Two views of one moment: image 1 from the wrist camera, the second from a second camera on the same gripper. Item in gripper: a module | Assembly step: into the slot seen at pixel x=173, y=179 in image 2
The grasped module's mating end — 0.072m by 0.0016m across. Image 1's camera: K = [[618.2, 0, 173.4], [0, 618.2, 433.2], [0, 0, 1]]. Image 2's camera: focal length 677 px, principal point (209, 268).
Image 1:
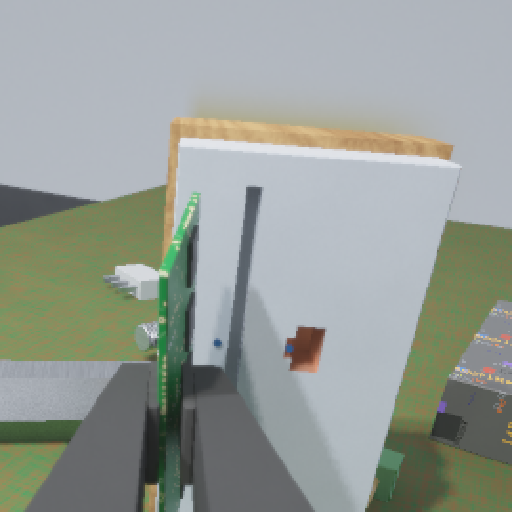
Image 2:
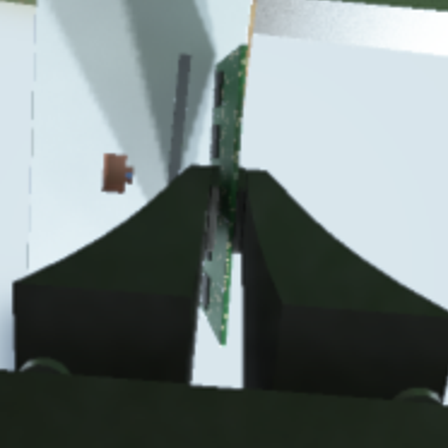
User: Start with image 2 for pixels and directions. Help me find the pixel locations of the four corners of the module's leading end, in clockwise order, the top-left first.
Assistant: (214, 70), (220, 70), (205, 301), (200, 301)

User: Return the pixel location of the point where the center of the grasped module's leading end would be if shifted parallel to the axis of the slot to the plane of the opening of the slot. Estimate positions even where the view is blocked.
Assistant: (209, 185)

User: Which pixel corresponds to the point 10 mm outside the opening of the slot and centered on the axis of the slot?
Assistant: (172, 185)

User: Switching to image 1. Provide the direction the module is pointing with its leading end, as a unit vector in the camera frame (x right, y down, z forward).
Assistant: [0.15, -0.60, 0.78]

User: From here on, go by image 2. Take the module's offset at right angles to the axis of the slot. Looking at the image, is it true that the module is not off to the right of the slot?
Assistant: No

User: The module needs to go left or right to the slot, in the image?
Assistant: Left

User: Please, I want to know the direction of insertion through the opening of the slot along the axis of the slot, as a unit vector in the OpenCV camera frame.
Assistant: [-0.03, -0.30, 0.95]

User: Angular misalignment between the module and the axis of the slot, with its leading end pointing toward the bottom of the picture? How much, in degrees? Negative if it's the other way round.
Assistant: 6.8

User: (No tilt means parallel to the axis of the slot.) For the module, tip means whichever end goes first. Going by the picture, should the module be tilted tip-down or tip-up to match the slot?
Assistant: tip-up

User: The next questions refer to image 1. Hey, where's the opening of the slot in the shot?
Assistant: (235, 343)

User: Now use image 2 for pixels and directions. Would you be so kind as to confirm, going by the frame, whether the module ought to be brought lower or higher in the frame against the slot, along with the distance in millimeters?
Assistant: Higher, 2.0 mm

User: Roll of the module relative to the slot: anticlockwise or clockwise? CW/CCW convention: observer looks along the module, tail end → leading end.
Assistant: Anticlockwise

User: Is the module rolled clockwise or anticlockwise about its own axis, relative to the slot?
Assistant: Anticlockwise

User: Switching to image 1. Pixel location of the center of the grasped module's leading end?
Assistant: (190, 346)

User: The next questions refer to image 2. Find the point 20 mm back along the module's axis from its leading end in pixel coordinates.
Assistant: (219, 194)

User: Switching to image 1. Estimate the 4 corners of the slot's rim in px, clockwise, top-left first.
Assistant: (247, 185), (262, 187), (226, 467), (213, 466)

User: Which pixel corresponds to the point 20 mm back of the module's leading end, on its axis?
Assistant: (178, 391)

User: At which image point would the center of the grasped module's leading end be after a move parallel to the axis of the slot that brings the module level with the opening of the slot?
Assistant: (191, 337)

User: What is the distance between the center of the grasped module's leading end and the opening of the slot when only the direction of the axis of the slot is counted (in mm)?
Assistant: 5.7 mm

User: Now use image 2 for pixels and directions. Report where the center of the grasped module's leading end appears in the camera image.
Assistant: (209, 189)

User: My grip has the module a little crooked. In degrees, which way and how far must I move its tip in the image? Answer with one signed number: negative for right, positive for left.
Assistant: -6.0°

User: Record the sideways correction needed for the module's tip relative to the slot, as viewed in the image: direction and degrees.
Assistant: Right, 6.0°

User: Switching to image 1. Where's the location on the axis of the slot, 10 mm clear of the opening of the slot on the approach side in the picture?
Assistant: (236, 359)

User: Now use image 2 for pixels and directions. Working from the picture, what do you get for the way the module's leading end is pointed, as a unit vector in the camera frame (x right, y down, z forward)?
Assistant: [-0.13, -0.18, 0.97]

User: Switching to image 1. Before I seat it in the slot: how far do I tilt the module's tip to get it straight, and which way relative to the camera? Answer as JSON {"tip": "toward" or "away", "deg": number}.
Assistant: {"tip": "away", "deg": 6.9}

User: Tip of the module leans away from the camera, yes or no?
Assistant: No

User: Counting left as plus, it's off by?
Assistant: 11.0 mm
